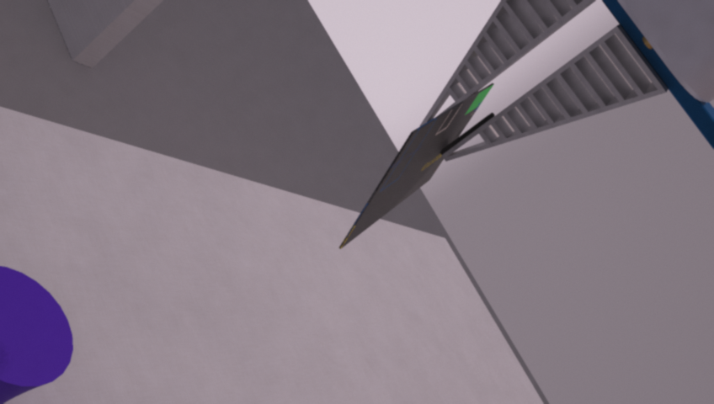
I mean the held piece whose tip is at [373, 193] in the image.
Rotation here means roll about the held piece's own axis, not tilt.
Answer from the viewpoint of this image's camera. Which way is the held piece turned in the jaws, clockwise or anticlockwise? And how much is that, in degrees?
Anticlockwise, 18.0°
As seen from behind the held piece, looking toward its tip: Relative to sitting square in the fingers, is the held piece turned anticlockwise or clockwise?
Clockwise
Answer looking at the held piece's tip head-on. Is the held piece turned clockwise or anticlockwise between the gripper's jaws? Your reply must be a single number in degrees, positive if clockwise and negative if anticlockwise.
-18.0
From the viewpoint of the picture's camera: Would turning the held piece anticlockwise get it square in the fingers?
No
